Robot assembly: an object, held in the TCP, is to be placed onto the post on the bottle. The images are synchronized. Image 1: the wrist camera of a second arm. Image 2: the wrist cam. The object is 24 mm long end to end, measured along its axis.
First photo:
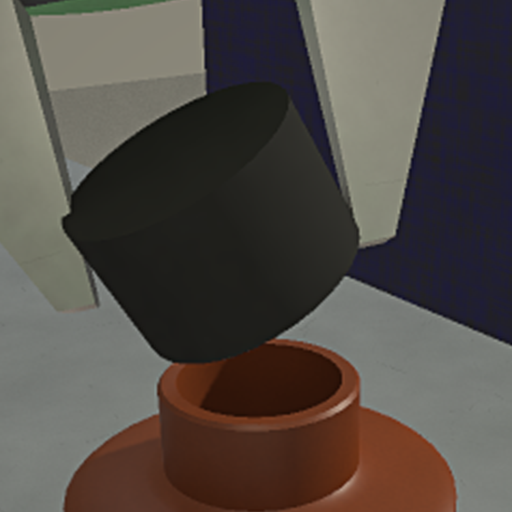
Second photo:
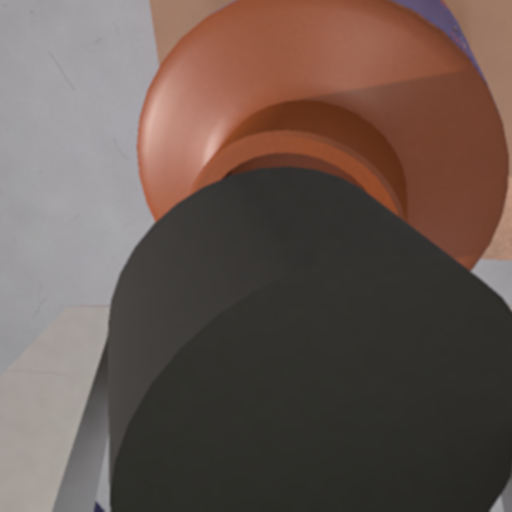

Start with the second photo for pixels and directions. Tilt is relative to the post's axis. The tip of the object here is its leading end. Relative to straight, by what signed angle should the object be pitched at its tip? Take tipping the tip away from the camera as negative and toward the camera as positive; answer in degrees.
+15°
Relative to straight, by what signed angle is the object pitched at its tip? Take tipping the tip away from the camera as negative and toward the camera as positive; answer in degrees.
-15°
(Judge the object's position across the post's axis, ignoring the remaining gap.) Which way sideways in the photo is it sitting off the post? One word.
right
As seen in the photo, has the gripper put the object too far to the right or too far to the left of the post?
It has put it too far to the right.
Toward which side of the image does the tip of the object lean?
Left
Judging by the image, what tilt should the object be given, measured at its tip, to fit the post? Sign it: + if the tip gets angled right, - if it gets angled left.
25°
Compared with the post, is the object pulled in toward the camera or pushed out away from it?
Pushed out
